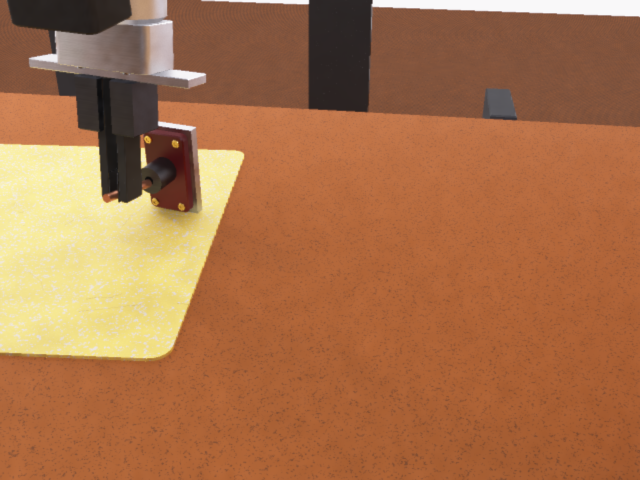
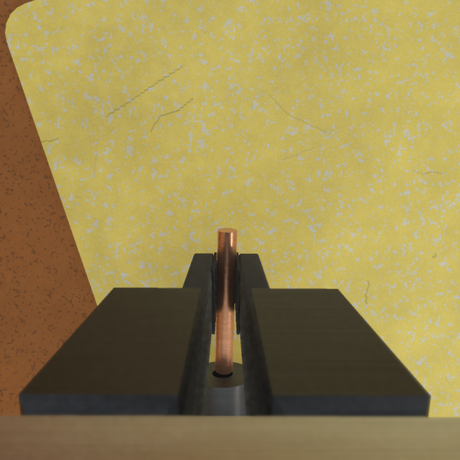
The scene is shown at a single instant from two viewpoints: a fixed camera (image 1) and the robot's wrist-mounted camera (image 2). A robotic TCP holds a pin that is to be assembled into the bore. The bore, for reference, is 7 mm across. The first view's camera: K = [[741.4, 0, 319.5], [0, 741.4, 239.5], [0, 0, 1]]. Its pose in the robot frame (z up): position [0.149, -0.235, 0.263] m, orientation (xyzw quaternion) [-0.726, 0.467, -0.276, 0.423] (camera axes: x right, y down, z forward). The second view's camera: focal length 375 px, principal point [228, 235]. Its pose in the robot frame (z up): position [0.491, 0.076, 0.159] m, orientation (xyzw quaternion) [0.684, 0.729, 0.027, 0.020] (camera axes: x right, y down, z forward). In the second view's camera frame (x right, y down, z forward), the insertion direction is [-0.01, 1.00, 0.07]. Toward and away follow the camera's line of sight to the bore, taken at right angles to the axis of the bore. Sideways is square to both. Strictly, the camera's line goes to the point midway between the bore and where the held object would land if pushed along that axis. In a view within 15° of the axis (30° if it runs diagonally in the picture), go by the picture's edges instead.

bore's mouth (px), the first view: [149, 180]
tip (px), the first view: [148, 183]
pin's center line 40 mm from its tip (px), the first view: [114, 195]
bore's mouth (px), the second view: [222, 373]
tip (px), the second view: [223, 369]
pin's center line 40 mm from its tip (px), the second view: [226, 257]
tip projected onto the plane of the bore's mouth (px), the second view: [223, 371]
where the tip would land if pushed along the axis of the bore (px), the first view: [148, 182]

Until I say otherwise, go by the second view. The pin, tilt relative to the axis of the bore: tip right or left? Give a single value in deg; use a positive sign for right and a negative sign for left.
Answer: -1

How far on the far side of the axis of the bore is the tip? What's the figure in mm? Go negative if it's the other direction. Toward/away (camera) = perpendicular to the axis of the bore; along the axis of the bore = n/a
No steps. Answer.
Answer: +1.7

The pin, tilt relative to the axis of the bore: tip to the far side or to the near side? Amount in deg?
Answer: far side, 11 deg

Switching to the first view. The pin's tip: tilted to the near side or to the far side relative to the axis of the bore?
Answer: far side

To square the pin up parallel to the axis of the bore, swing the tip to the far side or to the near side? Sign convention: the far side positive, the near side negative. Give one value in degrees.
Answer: -6
